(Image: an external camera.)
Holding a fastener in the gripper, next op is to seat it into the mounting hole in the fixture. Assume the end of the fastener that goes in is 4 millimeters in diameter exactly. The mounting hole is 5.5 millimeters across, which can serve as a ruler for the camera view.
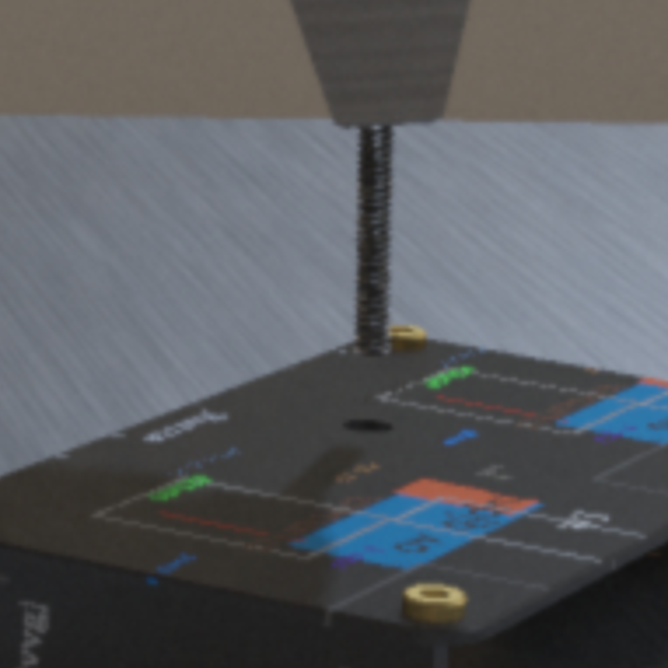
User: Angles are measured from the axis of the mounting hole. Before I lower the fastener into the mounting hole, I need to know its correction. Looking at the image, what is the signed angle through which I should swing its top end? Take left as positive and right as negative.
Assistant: -2°
